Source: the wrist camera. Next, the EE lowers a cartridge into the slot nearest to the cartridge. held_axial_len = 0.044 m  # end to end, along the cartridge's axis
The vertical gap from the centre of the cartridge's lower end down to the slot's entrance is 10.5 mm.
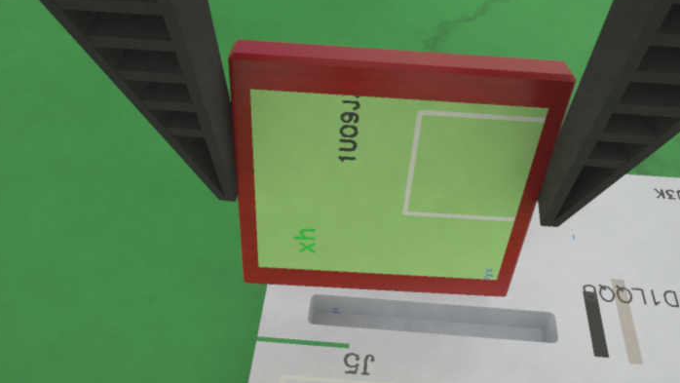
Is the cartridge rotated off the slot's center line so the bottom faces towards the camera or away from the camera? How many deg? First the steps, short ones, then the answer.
Bottom at [375, 281]
30 mm back along its center line: [392, 143]
If it were straight, that would be at [383, 175]
The difference has a component of 37.6 px away from the camera
At about 4.87 px/mm, that's 37.6 / 4.87 = 7.7 mm
Its rear end leans asin(7.7 / 30) = 15° that way, so its bottom points towards the camera
=> Towards, 15°
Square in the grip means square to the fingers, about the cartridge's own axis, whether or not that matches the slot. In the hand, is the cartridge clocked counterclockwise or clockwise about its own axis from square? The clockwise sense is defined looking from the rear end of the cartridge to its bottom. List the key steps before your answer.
Across its bottom, its midline runs from [249, 274] to [500, 288]
Square in the fingers, that would run from [251, 267] to [501, 295]
So it's rolled about 5° counterclockwise
=> Counterclockwise
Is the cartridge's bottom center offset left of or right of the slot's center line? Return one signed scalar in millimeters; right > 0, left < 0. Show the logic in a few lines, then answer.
Bottom at [375, 281], slot at [432, 318]
Gap along the axis ≈ 10.5 mm
Pushed straight in, it lands at [373, 307]
Its miss has a component of 59.5 px left
Scale that way ≈ 5.0 px/mm
Offset = 59.5 / 5.0 = 11.9 mm
=> -11.9
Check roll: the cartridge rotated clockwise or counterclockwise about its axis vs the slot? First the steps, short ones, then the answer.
Across its bottom, its midline runs from [249, 274] to [500, 288]
Matched to the slot, that would run from [250, 269] to [501, 293]
So it's rolled about 3° counterclockwise
=> Counterclockwise
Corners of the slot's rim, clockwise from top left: [311, 293], [554, 312], [559, 343], [307, 323]
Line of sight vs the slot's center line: 29°
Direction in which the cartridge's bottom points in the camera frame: [-0.06, 0.78, 0.62]
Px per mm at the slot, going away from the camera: 4.4
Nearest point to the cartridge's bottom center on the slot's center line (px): [438, 291]
